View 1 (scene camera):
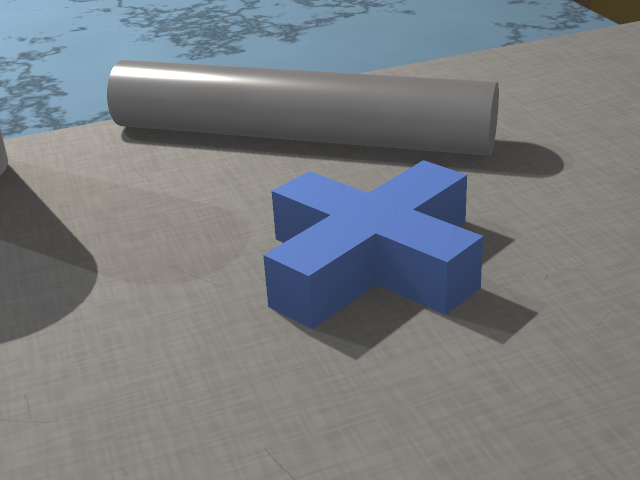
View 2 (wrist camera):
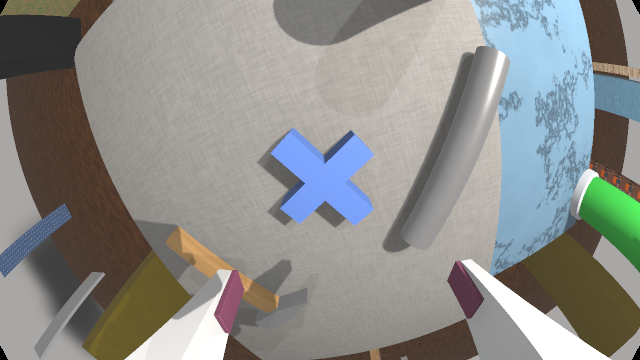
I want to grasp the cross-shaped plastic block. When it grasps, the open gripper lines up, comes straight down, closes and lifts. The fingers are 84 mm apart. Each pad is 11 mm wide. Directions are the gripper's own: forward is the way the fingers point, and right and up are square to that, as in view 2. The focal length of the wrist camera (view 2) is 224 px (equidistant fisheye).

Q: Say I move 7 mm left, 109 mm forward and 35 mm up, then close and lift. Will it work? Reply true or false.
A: false

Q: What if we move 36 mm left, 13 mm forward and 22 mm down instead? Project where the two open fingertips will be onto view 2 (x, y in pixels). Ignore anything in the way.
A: (195, 282) and (356, 291)

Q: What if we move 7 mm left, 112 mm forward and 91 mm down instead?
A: (285, 259) and (368, 257)

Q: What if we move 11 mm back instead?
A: (233, 302) and (462, 290)

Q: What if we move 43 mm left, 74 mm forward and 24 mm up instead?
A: (209, 162) and (337, 158)

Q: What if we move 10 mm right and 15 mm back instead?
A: (257, 313) and (484, 291)

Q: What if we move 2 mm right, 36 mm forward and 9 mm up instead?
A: (262, 212) and (428, 208)

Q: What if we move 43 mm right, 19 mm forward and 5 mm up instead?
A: (349, 241) and (500, 226)

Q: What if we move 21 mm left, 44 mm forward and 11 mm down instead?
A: (232, 235) and (377, 235)
